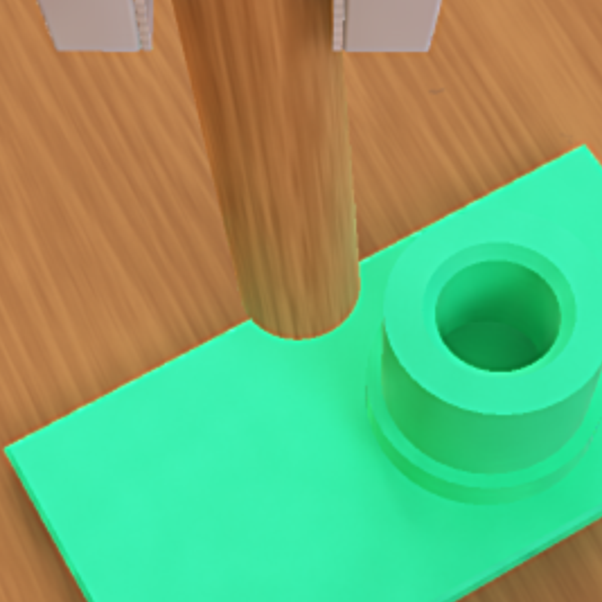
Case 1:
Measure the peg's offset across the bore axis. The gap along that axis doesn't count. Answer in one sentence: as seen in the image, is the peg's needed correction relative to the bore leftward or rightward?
Its needed correction is rightward.

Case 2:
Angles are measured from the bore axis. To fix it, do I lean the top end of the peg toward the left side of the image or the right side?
Right side

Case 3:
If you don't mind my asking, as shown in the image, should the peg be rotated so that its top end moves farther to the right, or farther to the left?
Its top end should move 2° farther to the right.
